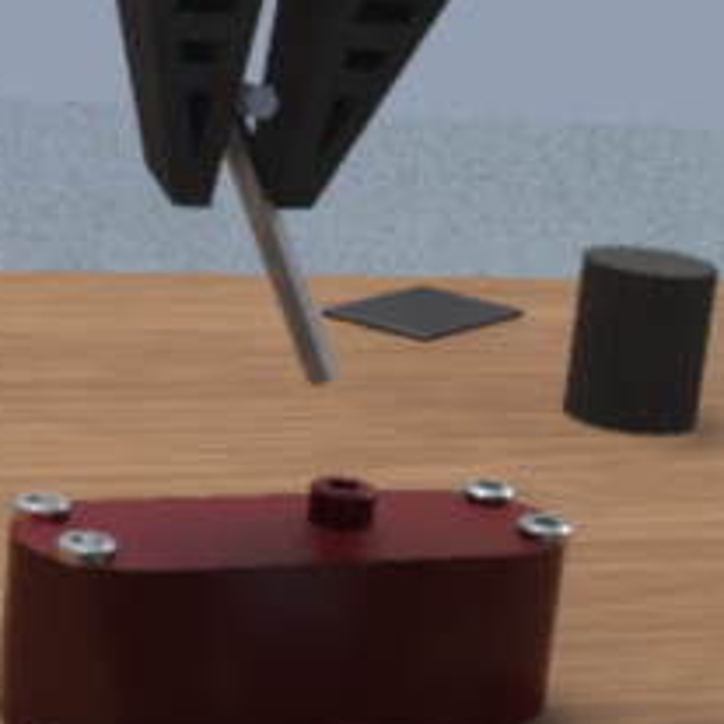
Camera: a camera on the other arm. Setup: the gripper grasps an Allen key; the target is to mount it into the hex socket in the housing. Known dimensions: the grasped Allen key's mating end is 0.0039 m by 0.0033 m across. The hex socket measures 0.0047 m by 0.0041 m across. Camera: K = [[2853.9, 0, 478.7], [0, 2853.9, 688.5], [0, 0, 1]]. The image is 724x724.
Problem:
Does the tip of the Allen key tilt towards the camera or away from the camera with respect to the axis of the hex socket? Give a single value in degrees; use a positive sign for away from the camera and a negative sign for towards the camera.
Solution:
+7
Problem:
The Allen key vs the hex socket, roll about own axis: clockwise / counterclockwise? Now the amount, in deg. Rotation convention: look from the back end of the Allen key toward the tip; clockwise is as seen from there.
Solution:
Hard to tell from this view: somewhere between 17° clockwise and 32° counterclockwise. A closer look or another angle would help.
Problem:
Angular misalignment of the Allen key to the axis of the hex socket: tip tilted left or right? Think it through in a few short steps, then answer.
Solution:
Tip at [322, 379]
30 mm back along its center line: [237, 141]
If it were straight, that would be at [349, 124]
The difference has a component of 109.1 px left
At about 8.84 px/mm, that's 109.1 / 8.84 = 12.3 mm
Its back end leans asin(12.3 / 30) = 24° that way, so its tip points right
So: Right
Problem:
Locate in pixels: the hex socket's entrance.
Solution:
[343, 485]
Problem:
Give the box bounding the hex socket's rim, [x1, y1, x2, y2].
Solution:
[324, 479, 362, 490]
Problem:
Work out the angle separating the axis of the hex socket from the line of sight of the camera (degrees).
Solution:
74
